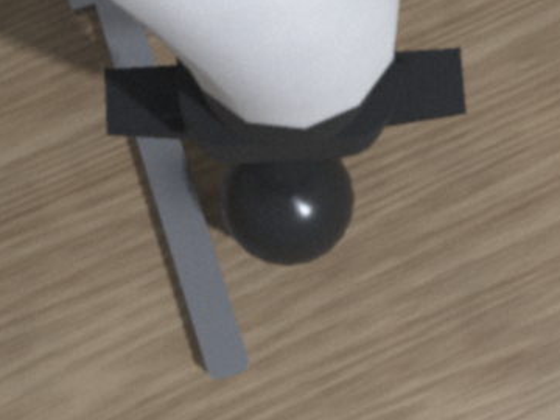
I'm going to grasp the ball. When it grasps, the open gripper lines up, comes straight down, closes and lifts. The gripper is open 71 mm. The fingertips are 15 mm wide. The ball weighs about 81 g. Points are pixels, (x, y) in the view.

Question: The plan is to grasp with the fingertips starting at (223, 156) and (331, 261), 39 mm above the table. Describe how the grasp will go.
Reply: It's held firmly, and lifts cleanly.
